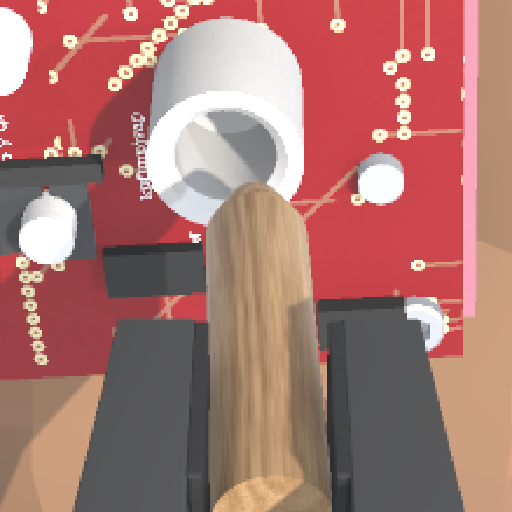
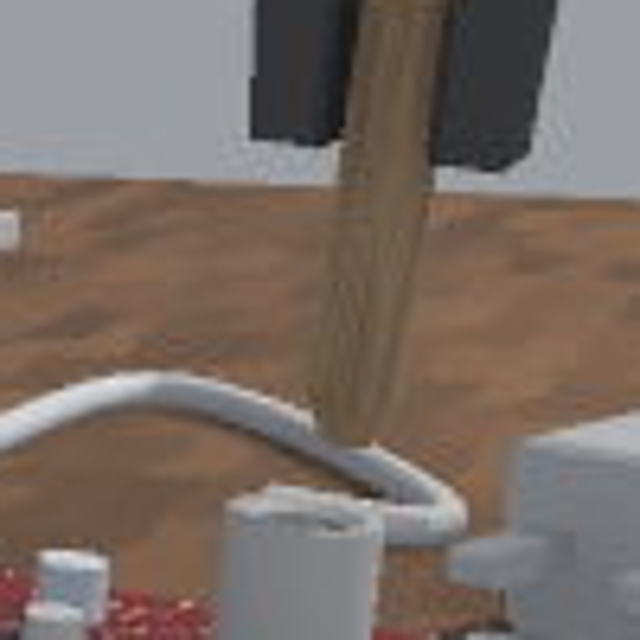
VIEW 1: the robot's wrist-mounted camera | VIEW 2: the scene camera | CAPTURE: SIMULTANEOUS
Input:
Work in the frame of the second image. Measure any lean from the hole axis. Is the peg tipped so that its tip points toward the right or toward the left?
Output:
Its tip points toward the left.

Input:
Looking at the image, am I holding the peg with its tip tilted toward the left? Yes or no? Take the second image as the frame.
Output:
Yes

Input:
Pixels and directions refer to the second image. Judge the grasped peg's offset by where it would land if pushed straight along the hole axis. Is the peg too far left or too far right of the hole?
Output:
right

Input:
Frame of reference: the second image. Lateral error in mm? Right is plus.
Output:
3 mm

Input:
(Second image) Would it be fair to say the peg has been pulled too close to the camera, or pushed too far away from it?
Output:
pulled

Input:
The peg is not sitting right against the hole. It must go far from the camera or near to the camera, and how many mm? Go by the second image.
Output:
Far from the camera, by 1 mm.
